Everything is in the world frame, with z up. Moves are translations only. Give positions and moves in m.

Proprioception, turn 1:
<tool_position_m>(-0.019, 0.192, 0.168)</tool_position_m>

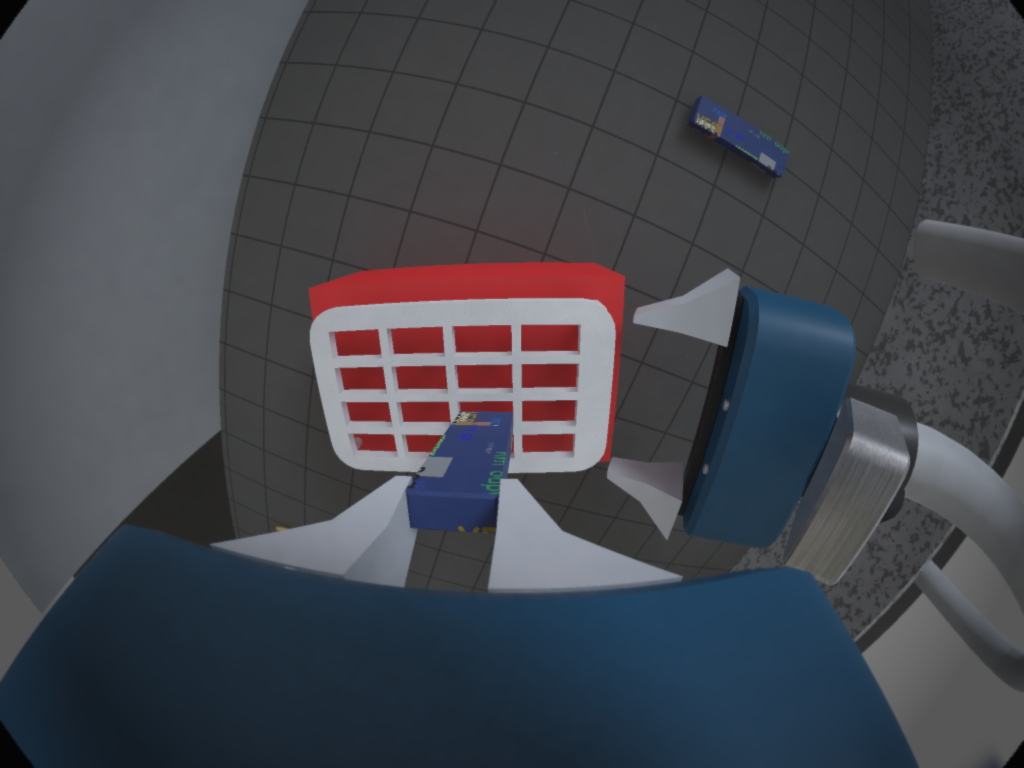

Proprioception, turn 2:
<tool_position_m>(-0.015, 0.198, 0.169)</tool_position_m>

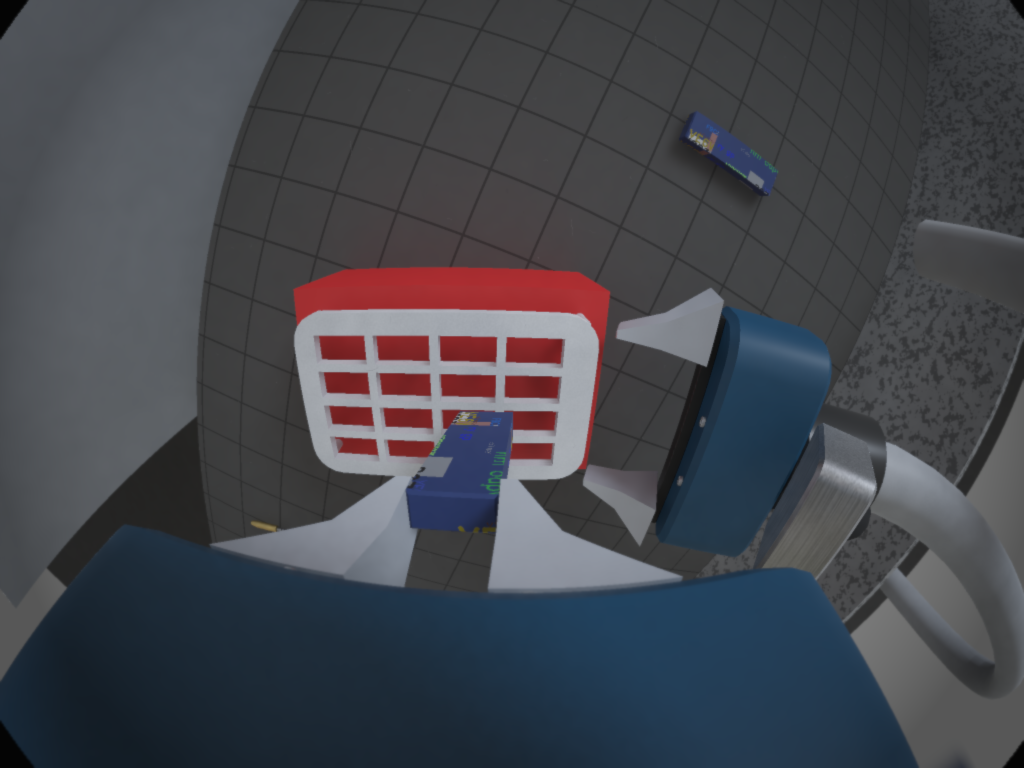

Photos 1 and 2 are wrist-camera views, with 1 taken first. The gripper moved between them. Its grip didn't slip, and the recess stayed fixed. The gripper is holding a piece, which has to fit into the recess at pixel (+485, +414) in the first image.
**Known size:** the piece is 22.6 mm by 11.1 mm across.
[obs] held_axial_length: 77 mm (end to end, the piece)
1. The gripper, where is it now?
(-0.015, 0.198, 0.169)
